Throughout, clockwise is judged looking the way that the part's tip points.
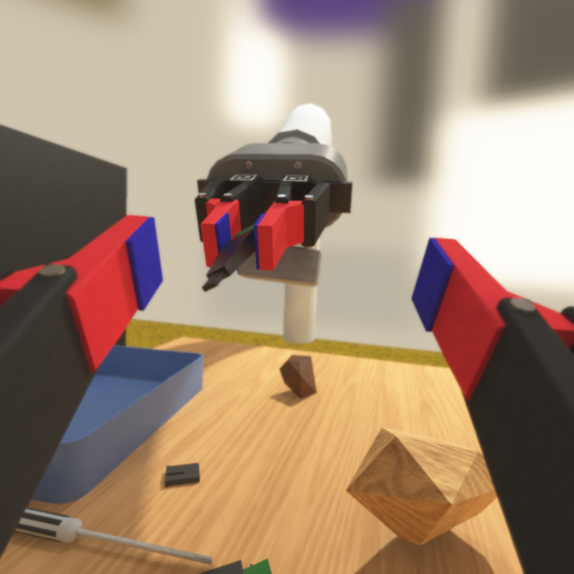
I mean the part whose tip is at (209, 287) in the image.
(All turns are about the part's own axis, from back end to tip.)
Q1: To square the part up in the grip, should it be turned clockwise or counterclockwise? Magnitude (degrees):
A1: counterclockwise, 29 deg

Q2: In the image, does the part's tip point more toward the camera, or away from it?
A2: toward
